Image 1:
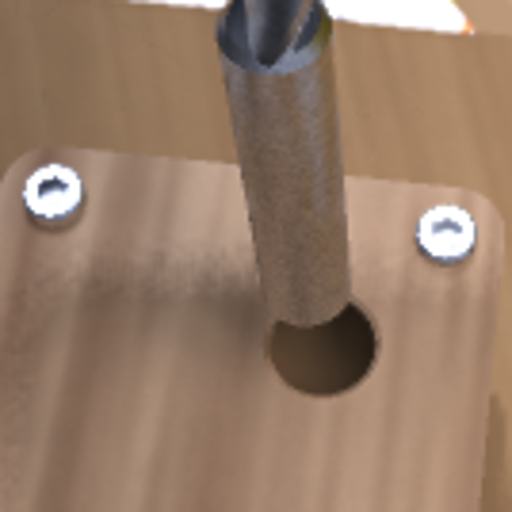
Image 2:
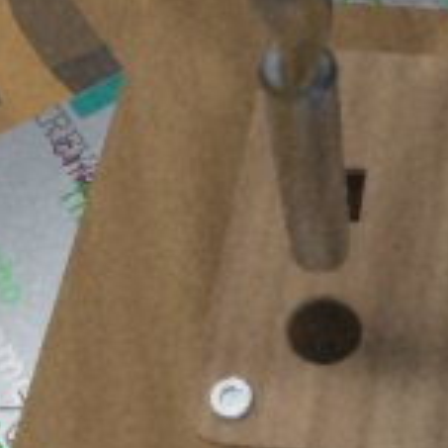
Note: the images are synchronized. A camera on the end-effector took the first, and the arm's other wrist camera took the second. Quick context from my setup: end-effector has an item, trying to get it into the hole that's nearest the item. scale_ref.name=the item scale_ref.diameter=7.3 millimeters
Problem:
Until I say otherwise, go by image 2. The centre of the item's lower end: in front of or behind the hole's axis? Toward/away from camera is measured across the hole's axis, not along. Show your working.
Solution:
Image 2: lower end at [320, 249], hole at [325, 329]
Image 1: lower end at [307, 290], hole at [322, 342]
Let g be the gap along the axis, d the offset away from image 2's camera, and s the offset to the right in image 2
s ≈ 0.8 mm
In image 2 it looks 9.5 mm out along the axis: 0.46 g + 0.89 d = 9.5
In image 1 it looks 4.4 mm out along the axis: 0.34 g - 0.94 d - 0.02 s = 4.4
Solving: g = 17.5 mm, d = 1.6 mm
Final answer: behind
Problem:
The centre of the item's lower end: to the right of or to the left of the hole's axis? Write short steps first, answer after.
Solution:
Lower end at [320, 249], hole at [325, 329]
Gap along the axis ≈ 17.3 mm
Pushed straight in, it lands at [329, 317]
Its miss has a component of 5.7 px to the right
Scale that way ≈ 7.57 px/mm
Offset = 5.7 / 7.57 = 0.8 mm
Final answer: right
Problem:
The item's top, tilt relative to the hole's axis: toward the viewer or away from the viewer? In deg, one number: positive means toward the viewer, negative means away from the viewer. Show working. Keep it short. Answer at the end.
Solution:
Lower end at [320, 249]
30 mm back along its center line: [302, 109]
If it were straight, that would be at [299, 88]
The difference has a component of 20.7 px toward the viewer
At about 8.07 px/mm, that's 20.7 / 8.07 = 2.6 mm
Its top leans asin(2.6 / 30) = 5° that way, so its lower end points away from the viewer
Final answer: 5
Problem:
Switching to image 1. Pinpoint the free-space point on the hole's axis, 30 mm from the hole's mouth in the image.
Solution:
[306, 204]
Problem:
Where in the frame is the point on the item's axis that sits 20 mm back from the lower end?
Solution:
[291, 162]
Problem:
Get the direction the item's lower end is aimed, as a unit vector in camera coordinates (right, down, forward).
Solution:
[0.00, 0.46, 0.89]
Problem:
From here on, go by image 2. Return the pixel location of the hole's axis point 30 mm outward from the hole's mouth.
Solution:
[307, 202]
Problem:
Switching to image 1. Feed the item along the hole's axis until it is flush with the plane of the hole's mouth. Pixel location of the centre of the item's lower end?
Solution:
[316, 360]
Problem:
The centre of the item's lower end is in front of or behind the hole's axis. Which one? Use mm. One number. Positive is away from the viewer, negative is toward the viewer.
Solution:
-1.7
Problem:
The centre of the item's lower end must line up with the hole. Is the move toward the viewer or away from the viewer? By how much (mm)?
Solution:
away, 1.7 mm
